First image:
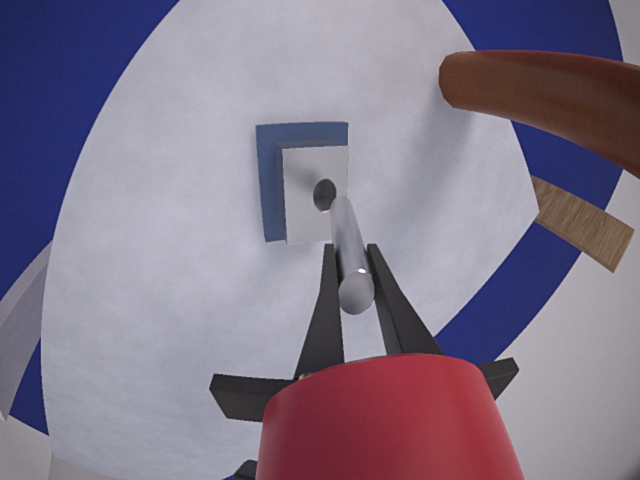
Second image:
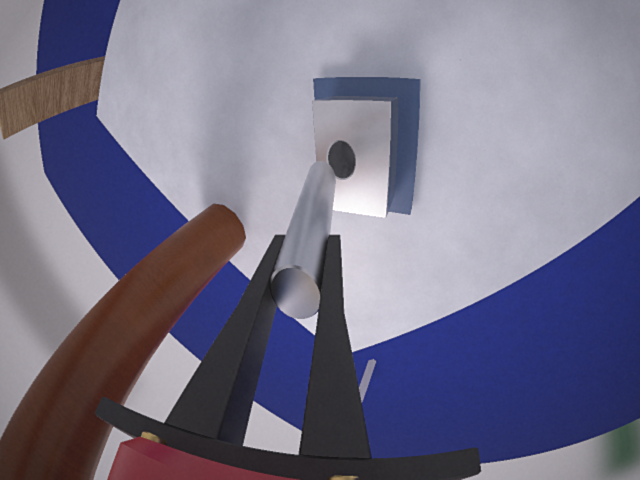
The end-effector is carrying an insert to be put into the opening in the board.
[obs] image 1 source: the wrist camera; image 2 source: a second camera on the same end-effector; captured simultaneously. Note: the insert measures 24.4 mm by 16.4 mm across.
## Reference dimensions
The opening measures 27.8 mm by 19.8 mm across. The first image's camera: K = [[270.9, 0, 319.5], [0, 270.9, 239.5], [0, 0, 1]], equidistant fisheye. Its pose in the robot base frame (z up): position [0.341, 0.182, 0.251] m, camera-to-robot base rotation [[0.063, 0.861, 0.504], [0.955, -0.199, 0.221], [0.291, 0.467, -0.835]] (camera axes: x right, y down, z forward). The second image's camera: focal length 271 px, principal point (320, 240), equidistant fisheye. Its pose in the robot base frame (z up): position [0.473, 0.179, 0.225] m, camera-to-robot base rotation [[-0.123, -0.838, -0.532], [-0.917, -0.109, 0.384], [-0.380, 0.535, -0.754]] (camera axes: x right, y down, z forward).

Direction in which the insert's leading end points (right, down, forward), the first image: [0.00, -0.47, 0.88]
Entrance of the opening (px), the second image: (341, 160)
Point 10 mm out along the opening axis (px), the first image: (329, 200)
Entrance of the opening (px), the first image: (325, 195)
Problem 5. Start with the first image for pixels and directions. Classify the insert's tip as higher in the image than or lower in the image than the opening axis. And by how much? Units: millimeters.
0.9 mm higher
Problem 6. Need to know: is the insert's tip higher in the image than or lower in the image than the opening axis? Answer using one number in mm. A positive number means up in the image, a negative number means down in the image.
+0.9
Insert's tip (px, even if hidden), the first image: (341, 211)
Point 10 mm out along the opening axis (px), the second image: (336, 164)
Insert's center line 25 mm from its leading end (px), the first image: (344, 227)
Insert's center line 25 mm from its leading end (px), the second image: (317, 199)
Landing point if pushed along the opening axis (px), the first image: (325, 194)
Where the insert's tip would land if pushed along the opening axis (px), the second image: (341, 161)
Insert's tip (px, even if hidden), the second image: (321, 180)
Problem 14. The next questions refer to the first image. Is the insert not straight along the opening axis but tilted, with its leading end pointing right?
Yes
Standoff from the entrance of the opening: 36.6 mm
